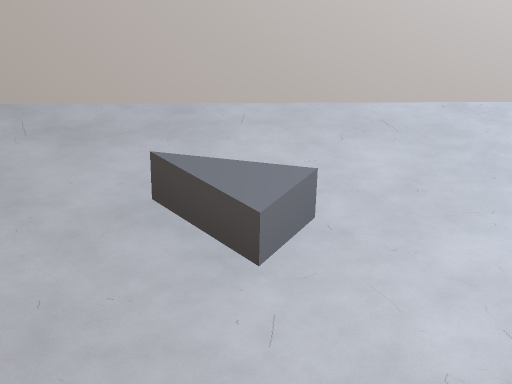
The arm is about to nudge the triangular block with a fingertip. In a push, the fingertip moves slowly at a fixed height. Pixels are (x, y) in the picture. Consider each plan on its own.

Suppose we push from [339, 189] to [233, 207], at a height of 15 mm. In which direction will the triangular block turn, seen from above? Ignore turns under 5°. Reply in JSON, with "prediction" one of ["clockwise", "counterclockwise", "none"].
{"prediction": "clockwise"}

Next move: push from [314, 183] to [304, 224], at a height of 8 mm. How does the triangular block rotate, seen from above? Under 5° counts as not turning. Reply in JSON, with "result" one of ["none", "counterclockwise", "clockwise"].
{"result": "clockwise"}

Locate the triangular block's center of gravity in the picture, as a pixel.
[240, 201]

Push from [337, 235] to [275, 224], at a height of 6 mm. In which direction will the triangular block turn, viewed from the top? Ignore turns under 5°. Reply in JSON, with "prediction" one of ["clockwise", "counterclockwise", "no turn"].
{"prediction": "no turn"}

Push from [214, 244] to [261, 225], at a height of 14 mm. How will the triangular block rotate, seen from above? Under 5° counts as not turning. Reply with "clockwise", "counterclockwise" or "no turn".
counterclockwise

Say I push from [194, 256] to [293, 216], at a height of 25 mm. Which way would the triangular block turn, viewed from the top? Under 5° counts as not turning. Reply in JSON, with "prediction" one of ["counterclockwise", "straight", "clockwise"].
{"prediction": "counterclockwise"}

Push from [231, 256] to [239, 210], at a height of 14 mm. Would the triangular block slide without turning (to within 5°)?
No

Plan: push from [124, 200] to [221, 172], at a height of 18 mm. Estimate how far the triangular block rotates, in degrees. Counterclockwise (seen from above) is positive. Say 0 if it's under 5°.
-48

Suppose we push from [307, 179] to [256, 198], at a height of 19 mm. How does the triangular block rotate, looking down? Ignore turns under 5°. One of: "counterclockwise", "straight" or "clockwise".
clockwise

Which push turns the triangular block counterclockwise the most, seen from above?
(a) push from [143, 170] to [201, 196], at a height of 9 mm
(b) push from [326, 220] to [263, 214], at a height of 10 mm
(a)
